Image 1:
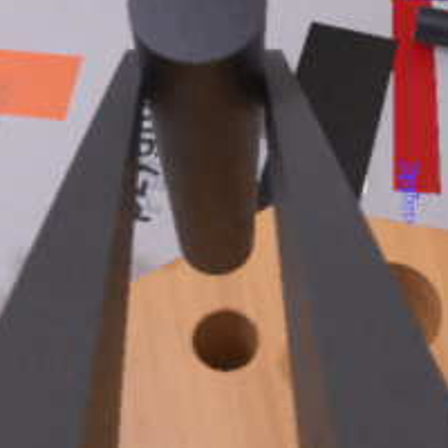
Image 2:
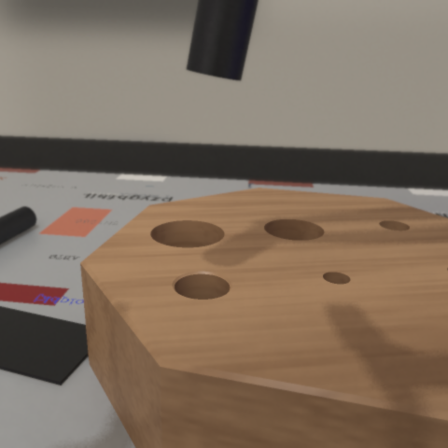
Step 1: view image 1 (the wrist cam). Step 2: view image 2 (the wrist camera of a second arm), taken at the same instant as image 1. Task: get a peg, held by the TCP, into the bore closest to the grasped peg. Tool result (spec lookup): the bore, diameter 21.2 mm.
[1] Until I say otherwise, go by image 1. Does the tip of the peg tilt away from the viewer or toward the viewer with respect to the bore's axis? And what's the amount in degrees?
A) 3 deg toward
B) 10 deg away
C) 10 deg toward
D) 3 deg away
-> B

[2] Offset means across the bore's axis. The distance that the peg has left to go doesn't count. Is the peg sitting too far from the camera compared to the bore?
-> No
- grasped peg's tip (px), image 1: (216, 239)
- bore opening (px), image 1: (225, 339)
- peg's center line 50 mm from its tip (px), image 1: (209, 160)
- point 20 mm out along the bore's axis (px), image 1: (224, 316)
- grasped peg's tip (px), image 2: (213, 75)
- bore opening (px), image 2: (202, 284)
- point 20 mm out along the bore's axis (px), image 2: (202, 235)
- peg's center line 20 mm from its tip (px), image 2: (226, 7)
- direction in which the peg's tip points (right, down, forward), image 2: [-0.19, 0.91, 0.36]
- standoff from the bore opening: 0.0759 m
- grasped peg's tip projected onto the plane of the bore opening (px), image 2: (209, 285)
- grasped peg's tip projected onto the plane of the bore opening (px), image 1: (223, 347)
